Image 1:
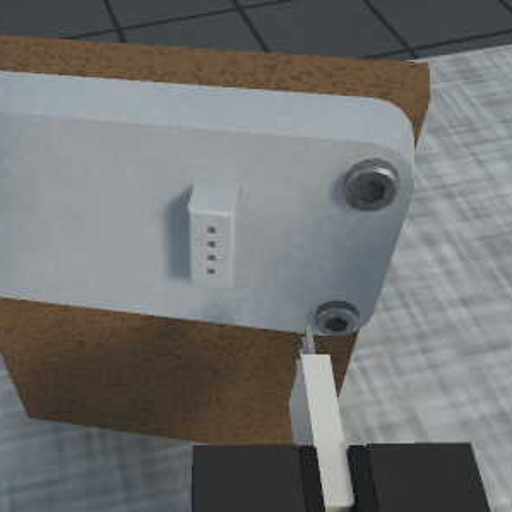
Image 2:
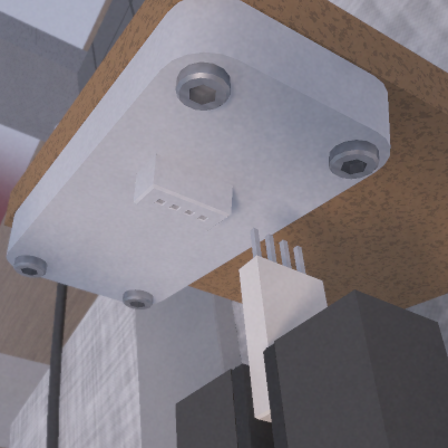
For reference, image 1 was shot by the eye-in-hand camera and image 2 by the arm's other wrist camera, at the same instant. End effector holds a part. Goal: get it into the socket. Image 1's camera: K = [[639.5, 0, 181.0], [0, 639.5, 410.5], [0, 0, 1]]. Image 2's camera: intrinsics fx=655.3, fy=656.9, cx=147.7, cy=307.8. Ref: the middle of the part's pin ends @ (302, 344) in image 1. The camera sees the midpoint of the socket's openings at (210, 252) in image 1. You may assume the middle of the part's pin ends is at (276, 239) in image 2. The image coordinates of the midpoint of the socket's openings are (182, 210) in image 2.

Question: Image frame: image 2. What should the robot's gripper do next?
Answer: Swing the part's back end 7° left and 9° to the far side, pivoting on its leading end. Roll it 2° counterclockwise, as seen from its back end. Move the part 13.6 mm left and 8.3 mm to the far side. Then slide it straight in.

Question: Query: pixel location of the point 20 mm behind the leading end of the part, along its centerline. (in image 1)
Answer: (321, 474)

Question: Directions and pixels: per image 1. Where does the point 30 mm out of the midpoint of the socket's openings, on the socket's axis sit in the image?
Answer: (168, 434)

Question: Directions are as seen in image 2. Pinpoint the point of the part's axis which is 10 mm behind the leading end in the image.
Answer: (285, 301)

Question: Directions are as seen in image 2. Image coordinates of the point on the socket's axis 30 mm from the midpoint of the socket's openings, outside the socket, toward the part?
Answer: (164, 400)

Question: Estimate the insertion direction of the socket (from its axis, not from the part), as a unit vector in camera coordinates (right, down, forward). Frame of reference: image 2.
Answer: [0.10, -0.92, 0.38]

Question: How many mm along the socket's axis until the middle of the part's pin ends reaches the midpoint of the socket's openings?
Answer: 8.8 mm

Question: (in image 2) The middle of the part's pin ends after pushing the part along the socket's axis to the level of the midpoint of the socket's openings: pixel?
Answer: (277, 183)

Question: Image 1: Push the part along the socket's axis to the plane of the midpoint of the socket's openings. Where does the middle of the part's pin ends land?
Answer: (307, 297)
